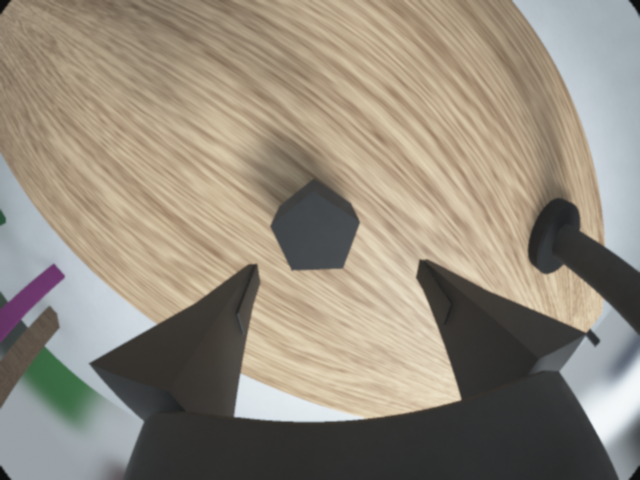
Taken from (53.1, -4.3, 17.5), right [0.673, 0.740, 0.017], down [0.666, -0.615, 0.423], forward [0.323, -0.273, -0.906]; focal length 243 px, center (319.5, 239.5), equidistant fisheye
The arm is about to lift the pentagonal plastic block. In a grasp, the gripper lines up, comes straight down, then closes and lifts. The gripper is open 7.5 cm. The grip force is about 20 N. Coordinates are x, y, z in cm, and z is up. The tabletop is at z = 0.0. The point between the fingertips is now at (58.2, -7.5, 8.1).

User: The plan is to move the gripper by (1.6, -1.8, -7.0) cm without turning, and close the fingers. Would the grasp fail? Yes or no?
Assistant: No

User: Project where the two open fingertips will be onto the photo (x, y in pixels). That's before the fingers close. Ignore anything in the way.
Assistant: (278, 249) and (376, 246)
